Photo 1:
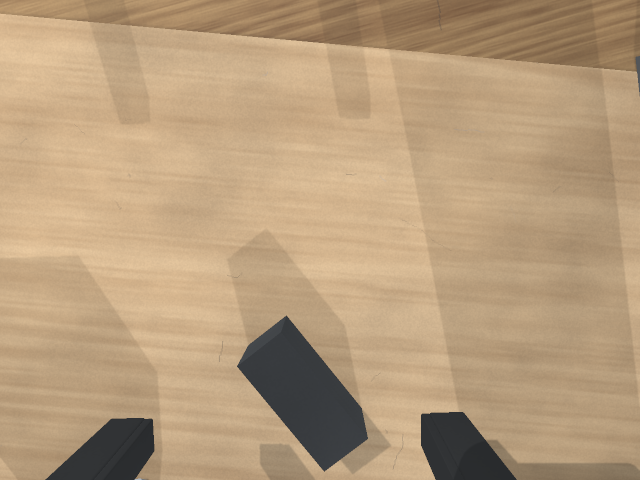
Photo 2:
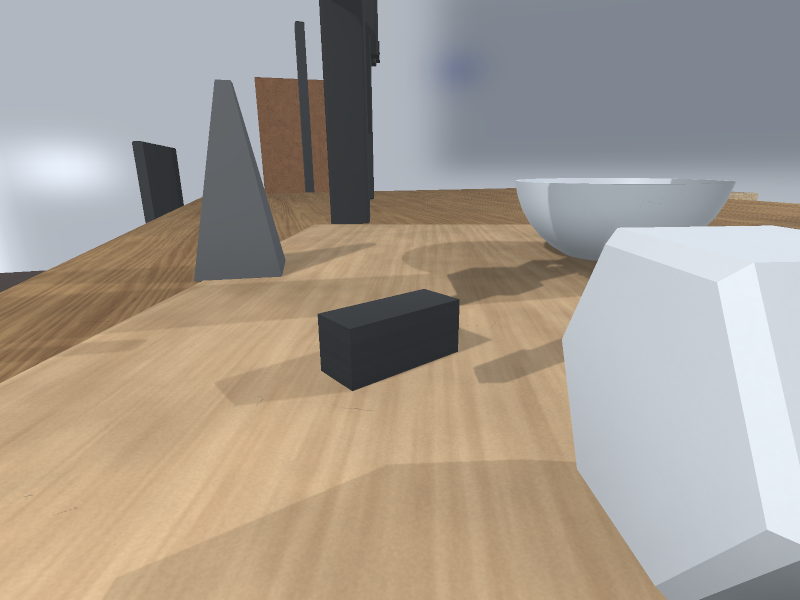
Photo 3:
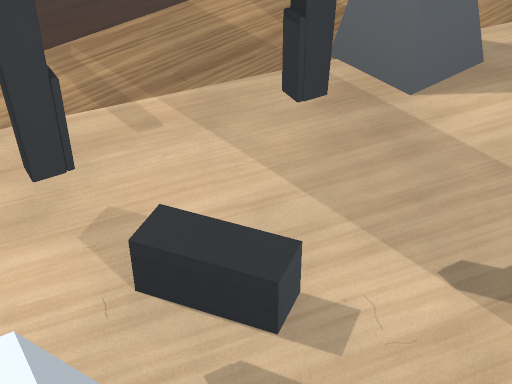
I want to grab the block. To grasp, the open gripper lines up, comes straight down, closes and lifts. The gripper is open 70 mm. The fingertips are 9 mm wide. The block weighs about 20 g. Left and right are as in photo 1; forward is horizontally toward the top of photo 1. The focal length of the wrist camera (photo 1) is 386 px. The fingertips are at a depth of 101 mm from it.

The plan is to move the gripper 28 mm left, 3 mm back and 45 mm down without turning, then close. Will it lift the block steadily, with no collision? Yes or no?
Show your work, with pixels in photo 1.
Open fingertips: (133, 371) and (317, 368)
Their height above the table: 12 mm
Way in: a finger hits the block at (318, 377).
Answer: No

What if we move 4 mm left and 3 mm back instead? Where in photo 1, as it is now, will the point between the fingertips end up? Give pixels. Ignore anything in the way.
(271, 441)

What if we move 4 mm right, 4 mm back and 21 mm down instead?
(304, 405)

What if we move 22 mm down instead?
(294, 392)
